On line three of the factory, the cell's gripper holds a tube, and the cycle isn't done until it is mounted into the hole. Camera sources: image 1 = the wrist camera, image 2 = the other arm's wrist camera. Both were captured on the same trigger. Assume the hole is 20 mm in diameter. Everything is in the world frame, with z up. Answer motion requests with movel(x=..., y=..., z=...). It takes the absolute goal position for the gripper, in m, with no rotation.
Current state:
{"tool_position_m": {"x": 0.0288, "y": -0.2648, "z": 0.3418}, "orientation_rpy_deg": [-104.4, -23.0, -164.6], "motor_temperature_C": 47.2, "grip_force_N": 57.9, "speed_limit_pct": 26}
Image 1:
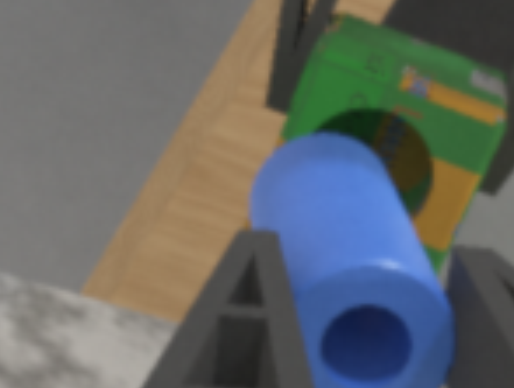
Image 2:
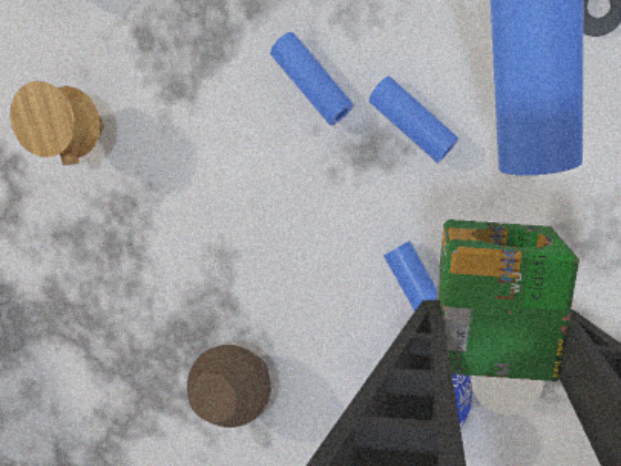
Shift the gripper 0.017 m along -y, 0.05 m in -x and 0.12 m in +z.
movel(x=-0.0212, y=-0.2818, z=0.4618)
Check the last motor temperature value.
47.2 C
